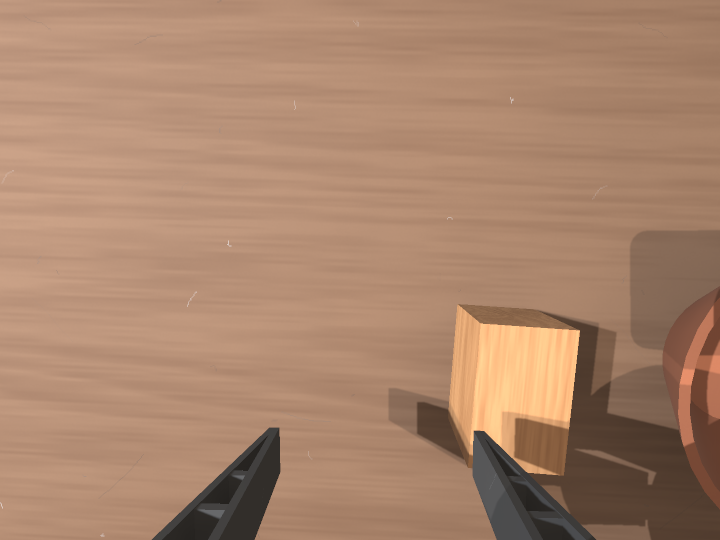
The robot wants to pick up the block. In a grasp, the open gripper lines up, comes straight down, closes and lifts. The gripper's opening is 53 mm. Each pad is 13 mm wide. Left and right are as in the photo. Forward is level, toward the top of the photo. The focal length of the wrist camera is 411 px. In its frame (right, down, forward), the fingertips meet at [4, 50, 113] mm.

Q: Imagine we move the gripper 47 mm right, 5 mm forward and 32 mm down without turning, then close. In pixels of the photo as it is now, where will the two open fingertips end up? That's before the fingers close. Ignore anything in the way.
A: [434, 391] and [589, 393]

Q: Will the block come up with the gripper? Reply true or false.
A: true

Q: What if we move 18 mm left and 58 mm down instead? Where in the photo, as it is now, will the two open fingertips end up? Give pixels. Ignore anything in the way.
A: [269, 375] and [395, 377]

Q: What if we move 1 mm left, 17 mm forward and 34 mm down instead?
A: [298, 353] and [448, 354]

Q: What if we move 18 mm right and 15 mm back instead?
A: [345, 503] and [538, 507]
